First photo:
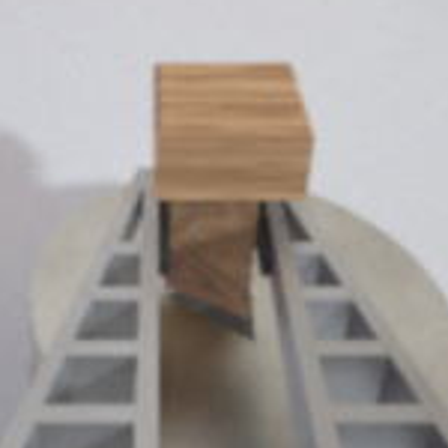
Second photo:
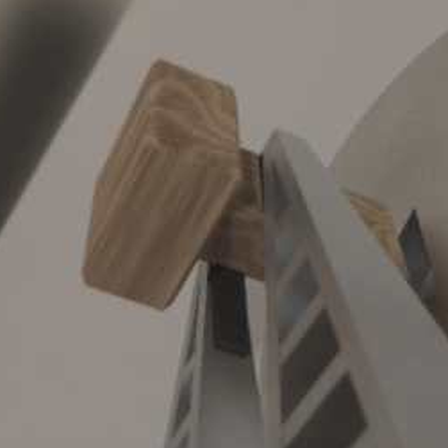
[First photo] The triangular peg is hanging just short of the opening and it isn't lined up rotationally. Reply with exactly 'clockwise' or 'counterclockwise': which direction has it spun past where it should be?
counterclockwise
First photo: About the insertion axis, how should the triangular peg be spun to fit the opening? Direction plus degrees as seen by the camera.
CW 2°
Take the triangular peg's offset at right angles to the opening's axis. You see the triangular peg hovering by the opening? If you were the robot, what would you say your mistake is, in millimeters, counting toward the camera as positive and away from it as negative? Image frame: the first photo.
-1.5 mm
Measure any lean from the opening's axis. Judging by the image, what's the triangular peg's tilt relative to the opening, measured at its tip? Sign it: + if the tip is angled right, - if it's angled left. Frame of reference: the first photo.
7°
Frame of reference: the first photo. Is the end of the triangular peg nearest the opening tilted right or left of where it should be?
right
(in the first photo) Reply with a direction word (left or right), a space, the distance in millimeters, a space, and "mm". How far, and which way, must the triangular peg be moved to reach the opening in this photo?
right 2.0 mm
